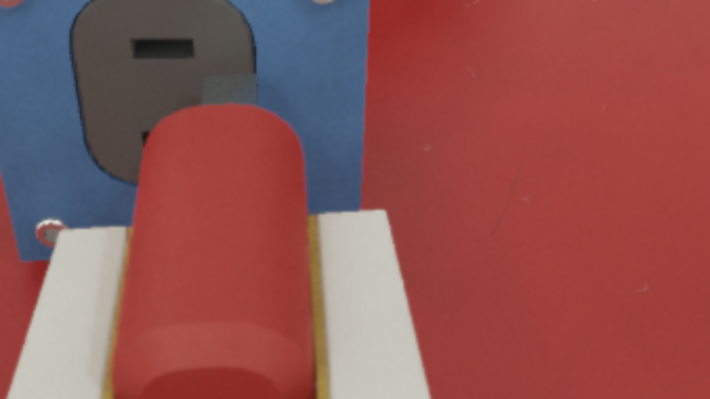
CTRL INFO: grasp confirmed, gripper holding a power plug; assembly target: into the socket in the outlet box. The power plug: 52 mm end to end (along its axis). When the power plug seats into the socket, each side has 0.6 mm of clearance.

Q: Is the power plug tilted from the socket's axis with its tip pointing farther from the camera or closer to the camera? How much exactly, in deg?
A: closer, 3°
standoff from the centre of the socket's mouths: 2.3 mm
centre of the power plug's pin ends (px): [236, 122]
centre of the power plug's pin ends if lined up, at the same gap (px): [166, 105]
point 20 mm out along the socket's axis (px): [154, 188]
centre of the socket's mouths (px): [167, 95]
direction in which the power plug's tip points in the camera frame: [-0.04, -0.68, 0.73]
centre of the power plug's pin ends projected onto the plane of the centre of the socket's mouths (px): [236, 113]
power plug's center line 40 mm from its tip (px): [226, 364]
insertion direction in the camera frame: [-0.05, -0.63, 0.77]
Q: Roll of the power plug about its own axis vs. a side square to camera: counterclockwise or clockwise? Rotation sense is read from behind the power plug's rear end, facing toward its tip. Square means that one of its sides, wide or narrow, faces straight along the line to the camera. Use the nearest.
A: counterclockwise
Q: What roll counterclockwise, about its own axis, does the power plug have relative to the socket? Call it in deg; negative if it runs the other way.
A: +3
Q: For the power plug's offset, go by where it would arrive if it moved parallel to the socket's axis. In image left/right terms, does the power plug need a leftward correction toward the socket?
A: Yes
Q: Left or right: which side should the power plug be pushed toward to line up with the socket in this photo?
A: left
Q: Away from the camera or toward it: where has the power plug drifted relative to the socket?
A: Away from it
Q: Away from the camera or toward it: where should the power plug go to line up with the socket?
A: Toward it
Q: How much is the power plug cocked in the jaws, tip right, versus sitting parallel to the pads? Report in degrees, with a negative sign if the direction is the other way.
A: +1
